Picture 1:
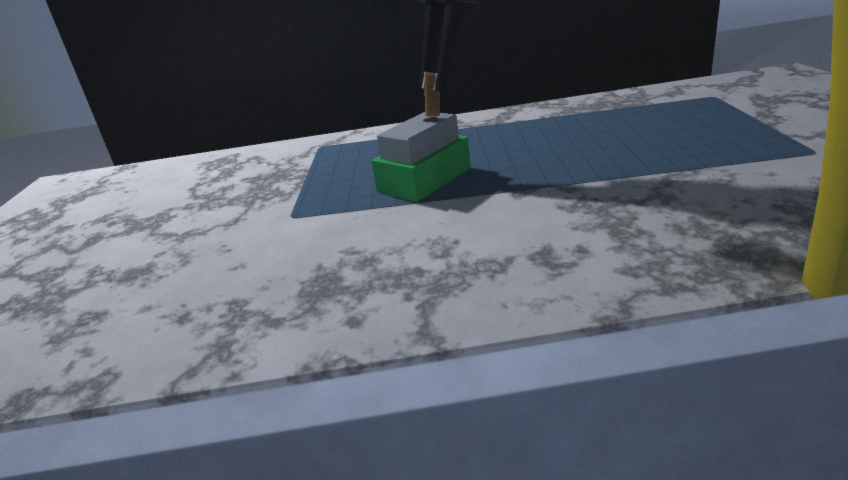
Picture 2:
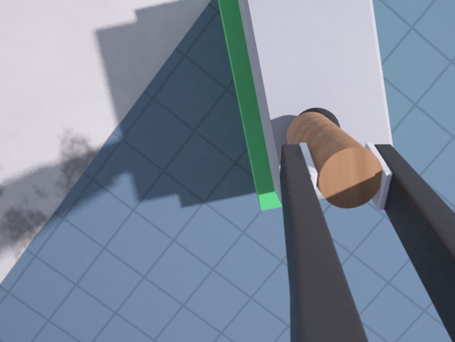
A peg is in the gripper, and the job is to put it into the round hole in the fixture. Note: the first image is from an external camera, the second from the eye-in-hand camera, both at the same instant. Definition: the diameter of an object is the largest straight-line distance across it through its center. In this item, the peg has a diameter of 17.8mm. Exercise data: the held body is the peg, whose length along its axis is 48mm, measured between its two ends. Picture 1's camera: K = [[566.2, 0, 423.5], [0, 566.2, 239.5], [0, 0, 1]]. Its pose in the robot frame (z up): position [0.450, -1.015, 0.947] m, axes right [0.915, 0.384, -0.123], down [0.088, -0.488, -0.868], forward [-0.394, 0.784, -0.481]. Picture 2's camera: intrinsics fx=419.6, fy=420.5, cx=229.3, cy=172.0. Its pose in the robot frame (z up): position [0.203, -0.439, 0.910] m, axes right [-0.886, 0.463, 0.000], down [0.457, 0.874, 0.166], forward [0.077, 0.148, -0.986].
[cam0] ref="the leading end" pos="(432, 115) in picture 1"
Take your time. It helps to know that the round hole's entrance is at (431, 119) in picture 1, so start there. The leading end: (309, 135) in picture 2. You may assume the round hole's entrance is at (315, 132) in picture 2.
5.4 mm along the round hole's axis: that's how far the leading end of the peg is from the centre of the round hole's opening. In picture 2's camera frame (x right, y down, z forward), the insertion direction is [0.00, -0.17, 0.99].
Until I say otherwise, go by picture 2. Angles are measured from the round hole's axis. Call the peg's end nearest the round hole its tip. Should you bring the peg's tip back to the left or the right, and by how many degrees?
The right, 3°

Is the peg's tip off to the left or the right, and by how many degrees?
The left, 3°

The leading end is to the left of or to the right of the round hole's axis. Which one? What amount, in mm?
3 mm left

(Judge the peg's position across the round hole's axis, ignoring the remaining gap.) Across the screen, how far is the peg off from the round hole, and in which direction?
3 mm to the left

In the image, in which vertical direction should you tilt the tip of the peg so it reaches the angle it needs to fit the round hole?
Down

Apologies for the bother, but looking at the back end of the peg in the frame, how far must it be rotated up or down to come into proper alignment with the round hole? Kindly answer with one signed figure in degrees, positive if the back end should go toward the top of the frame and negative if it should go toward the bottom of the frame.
+10°

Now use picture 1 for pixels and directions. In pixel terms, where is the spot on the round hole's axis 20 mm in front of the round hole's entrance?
(429, 103)

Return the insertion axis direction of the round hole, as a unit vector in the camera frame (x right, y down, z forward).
[0.12, 0.87, 0.48]

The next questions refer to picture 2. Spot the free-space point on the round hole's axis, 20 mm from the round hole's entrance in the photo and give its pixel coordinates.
(327, 137)

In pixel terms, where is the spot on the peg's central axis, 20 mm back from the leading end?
(323, 150)

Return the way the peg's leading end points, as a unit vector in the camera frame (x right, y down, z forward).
[-0.06, -0.34, 0.94]

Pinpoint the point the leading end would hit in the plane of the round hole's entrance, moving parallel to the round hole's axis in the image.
(307, 133)

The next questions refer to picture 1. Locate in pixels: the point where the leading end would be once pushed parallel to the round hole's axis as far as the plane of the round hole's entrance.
(433, 119)

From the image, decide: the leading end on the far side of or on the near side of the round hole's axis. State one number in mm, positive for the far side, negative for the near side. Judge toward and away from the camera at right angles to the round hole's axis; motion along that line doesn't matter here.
-2

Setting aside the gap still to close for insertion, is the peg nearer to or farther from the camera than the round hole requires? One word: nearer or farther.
nearer
